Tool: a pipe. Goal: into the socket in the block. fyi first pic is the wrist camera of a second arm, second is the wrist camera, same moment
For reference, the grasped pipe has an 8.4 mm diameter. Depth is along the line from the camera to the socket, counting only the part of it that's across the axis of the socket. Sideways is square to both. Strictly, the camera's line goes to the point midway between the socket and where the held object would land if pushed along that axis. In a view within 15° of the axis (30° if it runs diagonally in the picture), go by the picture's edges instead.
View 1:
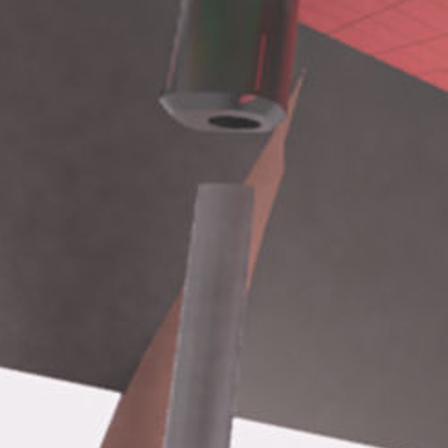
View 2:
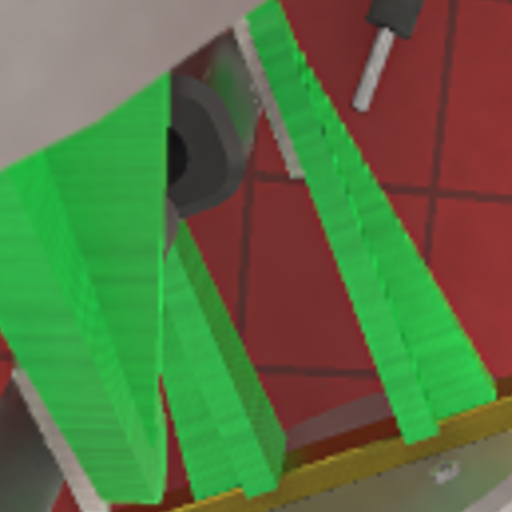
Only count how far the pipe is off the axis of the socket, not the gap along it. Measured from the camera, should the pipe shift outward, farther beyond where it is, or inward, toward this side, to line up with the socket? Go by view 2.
Inward
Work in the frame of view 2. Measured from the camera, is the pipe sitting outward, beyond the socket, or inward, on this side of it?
Outward
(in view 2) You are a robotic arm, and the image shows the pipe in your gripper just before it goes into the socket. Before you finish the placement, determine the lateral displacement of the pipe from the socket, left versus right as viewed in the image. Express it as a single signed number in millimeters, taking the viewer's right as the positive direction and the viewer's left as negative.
+2.5 mm
